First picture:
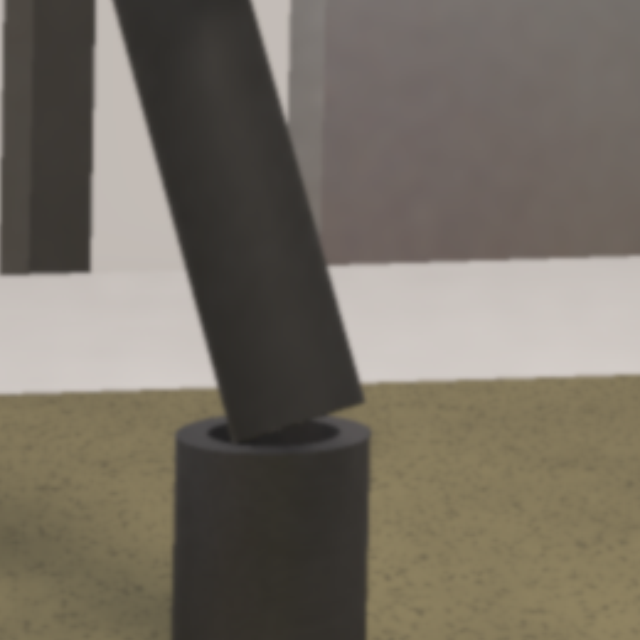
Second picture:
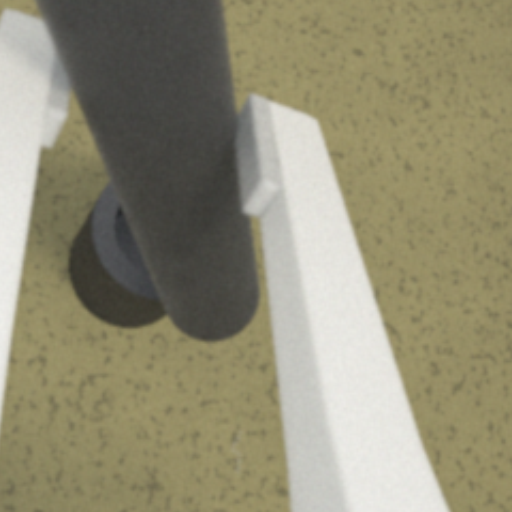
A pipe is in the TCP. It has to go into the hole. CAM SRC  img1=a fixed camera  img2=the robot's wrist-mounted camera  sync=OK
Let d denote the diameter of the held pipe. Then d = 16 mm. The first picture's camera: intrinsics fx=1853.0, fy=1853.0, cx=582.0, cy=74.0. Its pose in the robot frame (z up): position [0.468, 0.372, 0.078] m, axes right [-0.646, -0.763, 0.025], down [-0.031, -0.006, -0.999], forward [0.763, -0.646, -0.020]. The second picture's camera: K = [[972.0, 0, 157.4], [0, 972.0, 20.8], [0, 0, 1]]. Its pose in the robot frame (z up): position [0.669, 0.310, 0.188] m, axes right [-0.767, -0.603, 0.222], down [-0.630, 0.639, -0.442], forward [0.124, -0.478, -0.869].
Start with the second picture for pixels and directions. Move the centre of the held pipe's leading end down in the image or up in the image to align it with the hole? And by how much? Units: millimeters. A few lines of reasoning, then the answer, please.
Lower end at [211, 292], hole at [161, 228]
Gap along the axis ≈ 3.9 mm
Pushed straight in, it lands at [204, 297]
Its miss has a component of 66.3 px down in the image
Scale that way ≈ 5.94 px/mm
Offset = 66.3 / 5.94 = 11.2 mm
=> up, 11.2 mm
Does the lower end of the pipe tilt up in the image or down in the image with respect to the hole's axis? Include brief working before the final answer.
Lower end at [211, 292]
50 mm back along its center line: [177, 167]
If it were straight, that would be at [324, 208]
The difference has a component of 40.2 px up in the image
At about 8.1 px/mm, that's 40.2 / 8.1 = 5.0 mm
Its back end leans asin(5.0 / 50) = 6° that way, so its lower end points down in the image
=> down
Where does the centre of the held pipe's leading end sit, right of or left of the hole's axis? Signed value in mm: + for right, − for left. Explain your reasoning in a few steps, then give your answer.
Lower end at [211, 292], hole at [161, 228]
Gap along the axis ≈ 3.9 mm
Pushed straight in, it lands at [204, 297]
Its miss has a component of 42.7 px right
Scale that way ≈ 5.75 px/mm
Offset = 42.7 / 5.75 = 7.4 mm
=> 7.4
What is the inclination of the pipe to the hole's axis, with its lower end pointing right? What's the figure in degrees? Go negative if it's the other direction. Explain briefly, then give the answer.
Lower end at [211, 292]
50 mm back along its center line: [177, 167]
If it were straight, that would be at [324, 208]
The difference has a component of 137.4 px left
At about 8.0 px/mm, that's 137.4 / 8.0 = 17.2 mm
Its back end leans asin(17.2 / 50) = 20° that way, so its lower end points right
=> 20
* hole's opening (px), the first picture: [274, 432]
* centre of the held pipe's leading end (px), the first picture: [300, 422]
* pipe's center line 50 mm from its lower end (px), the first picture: [187, 20]
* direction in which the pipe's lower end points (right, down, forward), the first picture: [0.29, 0.94, -0.15]
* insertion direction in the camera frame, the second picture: [-0.22, 0.44, 0.87]
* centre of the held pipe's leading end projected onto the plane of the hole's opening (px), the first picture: [299, 455]
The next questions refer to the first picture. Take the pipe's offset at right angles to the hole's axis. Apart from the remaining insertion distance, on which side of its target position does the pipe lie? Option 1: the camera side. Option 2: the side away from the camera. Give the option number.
1
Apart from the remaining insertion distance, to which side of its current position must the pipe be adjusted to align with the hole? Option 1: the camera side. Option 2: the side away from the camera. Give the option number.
2
